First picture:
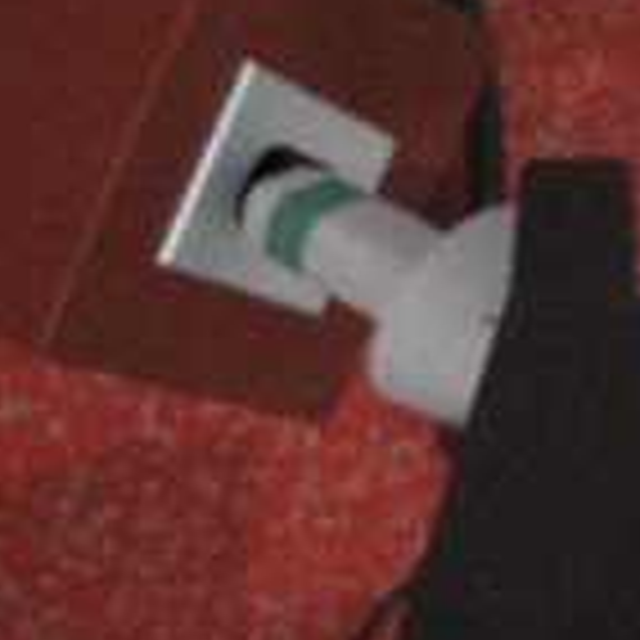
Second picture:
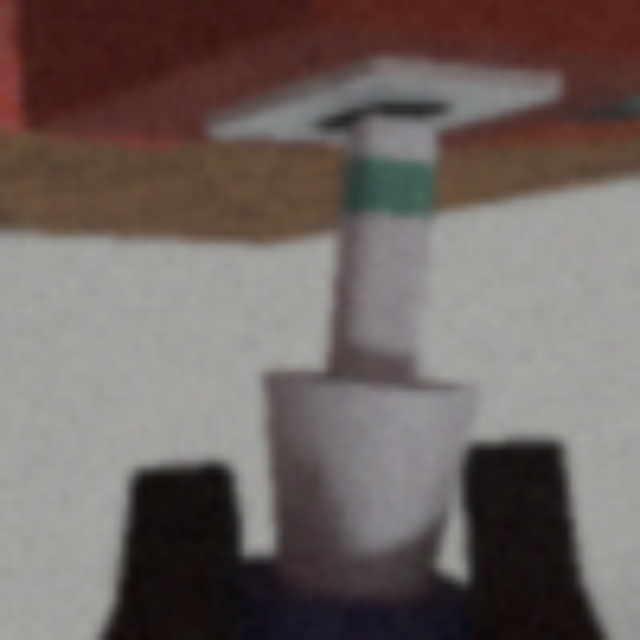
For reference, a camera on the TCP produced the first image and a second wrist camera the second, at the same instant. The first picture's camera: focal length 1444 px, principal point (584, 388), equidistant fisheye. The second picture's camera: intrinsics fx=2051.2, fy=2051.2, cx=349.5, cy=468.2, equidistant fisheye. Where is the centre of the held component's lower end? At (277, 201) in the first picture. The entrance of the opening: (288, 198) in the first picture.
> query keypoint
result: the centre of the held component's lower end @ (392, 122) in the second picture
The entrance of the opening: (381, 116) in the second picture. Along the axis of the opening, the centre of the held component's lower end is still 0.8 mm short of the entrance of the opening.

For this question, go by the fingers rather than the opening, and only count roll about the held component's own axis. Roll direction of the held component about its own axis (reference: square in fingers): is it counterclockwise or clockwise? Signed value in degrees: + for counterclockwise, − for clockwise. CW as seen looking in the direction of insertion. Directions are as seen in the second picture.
-12
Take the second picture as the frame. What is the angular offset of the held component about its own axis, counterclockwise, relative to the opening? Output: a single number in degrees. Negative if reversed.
28
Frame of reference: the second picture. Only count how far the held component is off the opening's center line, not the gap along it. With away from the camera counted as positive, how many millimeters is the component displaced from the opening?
-1.8 mm
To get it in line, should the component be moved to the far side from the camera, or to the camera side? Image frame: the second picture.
To the far side from the camera, 1.8 mm.
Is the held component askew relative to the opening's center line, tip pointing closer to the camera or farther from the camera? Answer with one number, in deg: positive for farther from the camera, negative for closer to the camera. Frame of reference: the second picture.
-5
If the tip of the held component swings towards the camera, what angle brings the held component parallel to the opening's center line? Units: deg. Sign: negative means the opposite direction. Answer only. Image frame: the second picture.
-5
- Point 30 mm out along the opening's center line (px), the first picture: (592, 337)
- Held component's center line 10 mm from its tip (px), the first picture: (375, 256)
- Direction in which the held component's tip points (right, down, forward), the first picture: [-0.82, -0.46, 0.32]
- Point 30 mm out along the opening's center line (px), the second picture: (412, 547)
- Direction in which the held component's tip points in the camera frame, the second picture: [0.08, -0.99, -0.08]
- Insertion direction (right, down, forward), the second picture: [-0.07, -1.00, 0.01]
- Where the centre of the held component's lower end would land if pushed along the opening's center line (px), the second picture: (391, 111)
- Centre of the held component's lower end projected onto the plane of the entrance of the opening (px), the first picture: (270, 198)
